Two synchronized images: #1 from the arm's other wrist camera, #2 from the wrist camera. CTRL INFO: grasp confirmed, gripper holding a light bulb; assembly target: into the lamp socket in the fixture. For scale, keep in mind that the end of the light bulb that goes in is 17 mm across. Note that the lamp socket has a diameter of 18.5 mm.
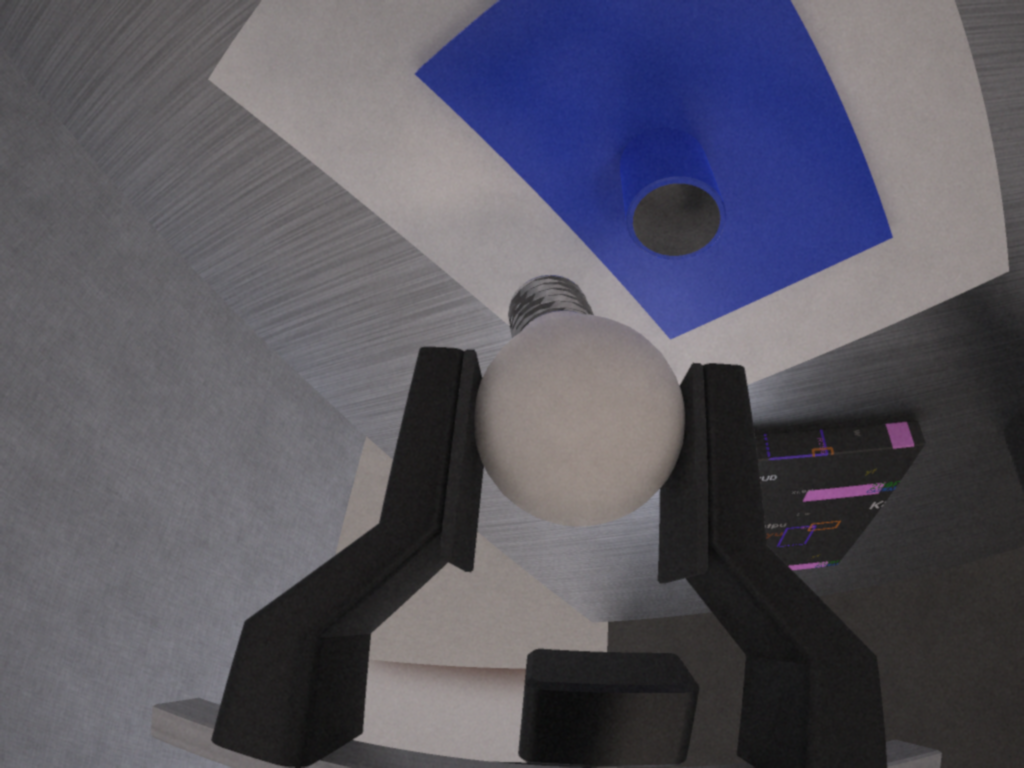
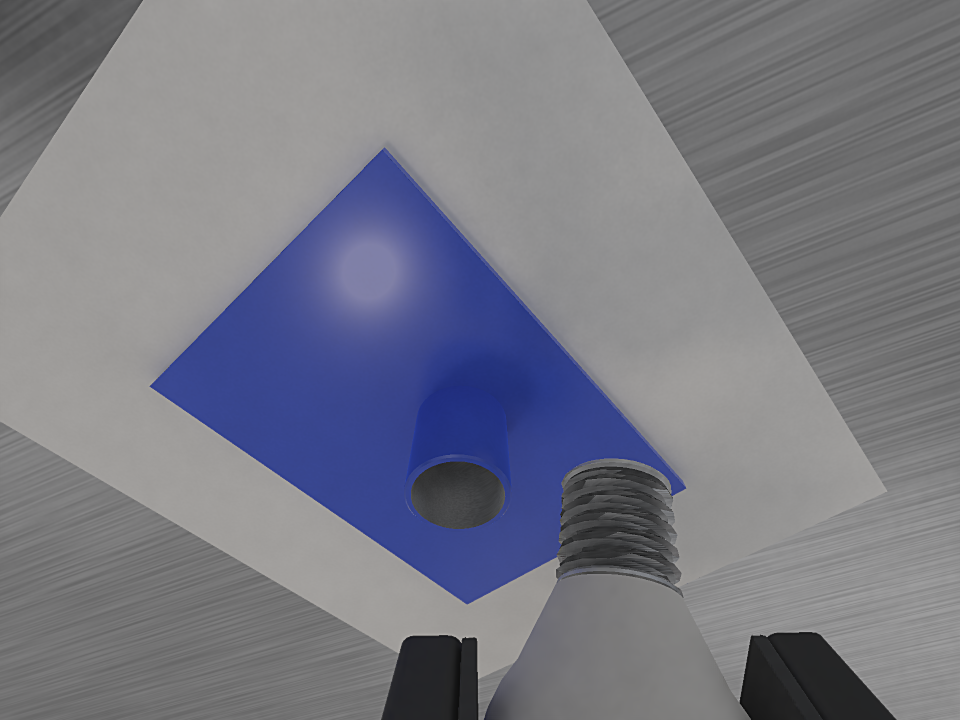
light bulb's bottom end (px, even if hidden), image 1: x=547, y=310
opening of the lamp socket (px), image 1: x=676, y=221
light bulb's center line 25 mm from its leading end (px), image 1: x=567, y=377
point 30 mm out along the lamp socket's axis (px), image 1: x=698, y=324
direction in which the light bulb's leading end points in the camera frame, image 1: [-0.08, -0.57, 0.82]
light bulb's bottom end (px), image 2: x=615, y=484
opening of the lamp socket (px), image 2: x=457, y=496
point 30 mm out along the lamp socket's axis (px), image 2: x=450, y=652
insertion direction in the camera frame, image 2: [0.00, -0.51, 0.86]
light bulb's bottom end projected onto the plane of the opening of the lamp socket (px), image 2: x=598, y=432
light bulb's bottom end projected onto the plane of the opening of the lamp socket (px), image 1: x=550, y=270
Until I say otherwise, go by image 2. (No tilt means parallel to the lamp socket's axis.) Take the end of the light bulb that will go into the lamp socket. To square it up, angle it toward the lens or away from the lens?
Away from the lens
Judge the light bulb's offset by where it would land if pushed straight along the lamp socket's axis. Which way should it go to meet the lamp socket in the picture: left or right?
Left
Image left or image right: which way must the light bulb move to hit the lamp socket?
Image left
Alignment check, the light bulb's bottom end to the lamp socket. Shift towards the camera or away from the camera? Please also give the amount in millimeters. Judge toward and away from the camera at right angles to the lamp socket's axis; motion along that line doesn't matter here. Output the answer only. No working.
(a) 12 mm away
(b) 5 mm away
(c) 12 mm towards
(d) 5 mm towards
a
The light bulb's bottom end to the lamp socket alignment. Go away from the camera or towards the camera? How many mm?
12 mm away
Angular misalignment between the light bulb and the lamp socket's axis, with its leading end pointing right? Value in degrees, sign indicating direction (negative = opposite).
12
